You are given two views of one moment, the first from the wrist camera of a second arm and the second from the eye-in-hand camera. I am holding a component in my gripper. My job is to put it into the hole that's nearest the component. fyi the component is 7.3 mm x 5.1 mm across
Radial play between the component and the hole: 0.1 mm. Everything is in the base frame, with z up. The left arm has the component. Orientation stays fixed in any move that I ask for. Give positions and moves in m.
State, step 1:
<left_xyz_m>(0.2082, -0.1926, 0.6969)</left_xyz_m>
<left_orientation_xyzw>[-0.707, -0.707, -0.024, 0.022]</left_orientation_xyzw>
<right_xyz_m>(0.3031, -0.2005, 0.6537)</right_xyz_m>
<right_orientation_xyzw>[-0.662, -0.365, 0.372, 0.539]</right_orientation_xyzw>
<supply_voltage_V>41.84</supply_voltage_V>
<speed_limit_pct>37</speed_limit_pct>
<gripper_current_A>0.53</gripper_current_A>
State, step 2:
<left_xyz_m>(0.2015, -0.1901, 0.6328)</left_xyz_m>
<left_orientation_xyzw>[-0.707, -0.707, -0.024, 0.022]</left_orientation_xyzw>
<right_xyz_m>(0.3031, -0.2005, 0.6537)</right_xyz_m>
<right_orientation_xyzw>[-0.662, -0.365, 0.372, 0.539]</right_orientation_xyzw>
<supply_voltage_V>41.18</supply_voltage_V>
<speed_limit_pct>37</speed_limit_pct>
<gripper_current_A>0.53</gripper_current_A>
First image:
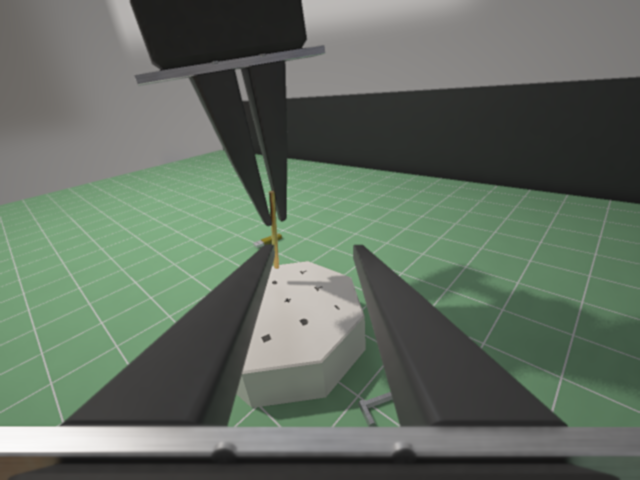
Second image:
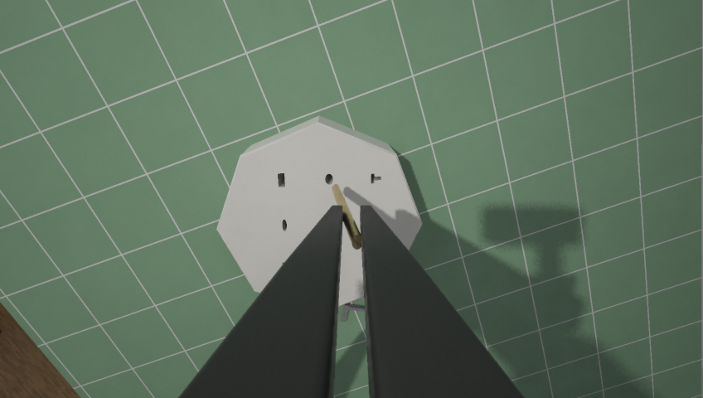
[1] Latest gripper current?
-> 0.53 A
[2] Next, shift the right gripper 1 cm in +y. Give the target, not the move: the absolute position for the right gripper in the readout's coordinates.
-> (0.3031, -0.1905, 0.6537)
